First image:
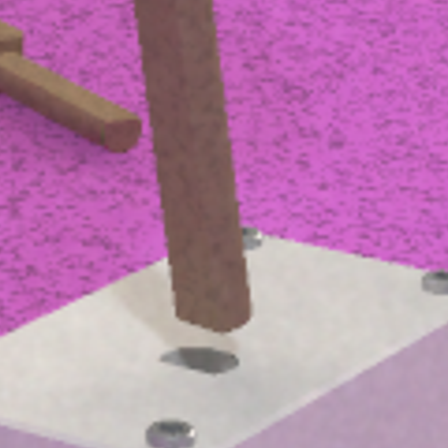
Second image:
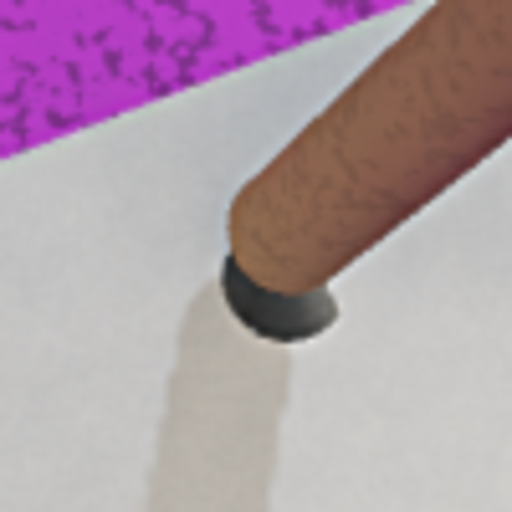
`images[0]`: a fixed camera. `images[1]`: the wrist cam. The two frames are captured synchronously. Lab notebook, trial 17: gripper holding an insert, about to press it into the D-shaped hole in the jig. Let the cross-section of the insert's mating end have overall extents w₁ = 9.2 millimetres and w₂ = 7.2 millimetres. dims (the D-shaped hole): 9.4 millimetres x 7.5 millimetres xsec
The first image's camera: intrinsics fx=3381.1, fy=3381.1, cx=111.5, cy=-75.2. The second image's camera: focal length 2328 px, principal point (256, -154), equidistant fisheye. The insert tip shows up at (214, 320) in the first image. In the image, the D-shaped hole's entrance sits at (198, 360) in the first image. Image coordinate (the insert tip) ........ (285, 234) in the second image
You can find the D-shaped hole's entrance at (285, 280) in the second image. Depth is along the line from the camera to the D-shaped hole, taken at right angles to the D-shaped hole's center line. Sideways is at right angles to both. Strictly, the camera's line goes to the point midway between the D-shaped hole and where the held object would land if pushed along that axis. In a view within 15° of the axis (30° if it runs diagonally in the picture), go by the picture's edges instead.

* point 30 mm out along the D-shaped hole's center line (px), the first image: (203, 118)
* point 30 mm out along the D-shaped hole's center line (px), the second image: (376, 135)
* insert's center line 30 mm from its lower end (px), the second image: (455, 87)
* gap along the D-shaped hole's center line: 5.4 mm
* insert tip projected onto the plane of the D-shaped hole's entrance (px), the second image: (271, 257)
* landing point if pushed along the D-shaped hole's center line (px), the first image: (213, 363)
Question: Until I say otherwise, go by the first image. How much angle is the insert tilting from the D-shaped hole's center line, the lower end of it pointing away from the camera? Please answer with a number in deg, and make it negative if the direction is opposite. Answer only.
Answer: 5
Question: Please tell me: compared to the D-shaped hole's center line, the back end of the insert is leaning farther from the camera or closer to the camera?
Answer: closer
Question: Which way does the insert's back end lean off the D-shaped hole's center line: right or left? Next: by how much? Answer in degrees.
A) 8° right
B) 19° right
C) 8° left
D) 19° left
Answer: C
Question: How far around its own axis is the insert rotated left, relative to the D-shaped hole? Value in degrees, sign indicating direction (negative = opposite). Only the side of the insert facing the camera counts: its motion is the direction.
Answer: 15
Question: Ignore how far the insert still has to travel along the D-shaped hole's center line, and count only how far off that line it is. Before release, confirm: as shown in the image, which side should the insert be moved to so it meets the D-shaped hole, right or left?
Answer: Left
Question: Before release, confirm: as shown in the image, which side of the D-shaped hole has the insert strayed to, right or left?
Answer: Right
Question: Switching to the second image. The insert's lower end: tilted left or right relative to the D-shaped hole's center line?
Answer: left
